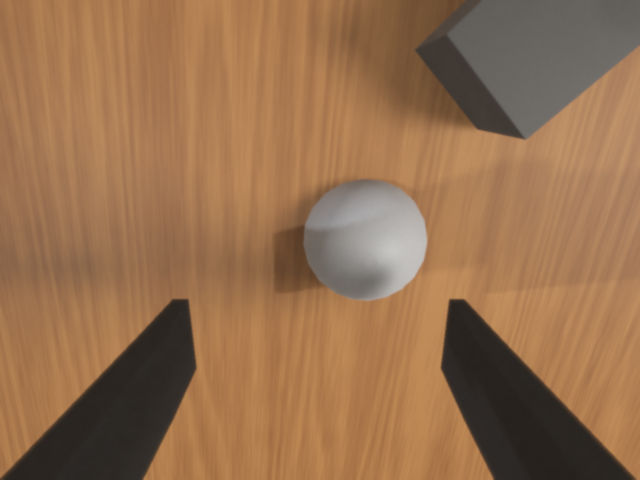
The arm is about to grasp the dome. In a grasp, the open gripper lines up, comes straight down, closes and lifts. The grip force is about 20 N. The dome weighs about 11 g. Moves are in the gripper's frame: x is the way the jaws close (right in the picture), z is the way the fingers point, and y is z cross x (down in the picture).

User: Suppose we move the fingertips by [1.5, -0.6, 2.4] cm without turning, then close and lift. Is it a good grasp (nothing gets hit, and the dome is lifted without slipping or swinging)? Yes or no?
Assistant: No

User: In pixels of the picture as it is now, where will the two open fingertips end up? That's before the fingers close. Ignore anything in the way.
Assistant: [260, 278] and [472, 278]

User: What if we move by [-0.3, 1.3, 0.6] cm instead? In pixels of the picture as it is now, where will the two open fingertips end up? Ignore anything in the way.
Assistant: [191, 362] and [422, 362]

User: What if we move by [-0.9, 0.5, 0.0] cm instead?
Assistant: [160, 350] and [408, 350]

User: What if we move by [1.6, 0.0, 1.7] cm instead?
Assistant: [262, 304] and [481, 304]

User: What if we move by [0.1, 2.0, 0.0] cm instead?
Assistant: [204, 395] and [441, 396]

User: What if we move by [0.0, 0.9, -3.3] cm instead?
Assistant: [147, 466] and [489, 466]

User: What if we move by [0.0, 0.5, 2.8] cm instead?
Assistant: [218, 303] and [418, 303]

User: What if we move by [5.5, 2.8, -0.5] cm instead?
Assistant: [397, 432] and [637, 432]
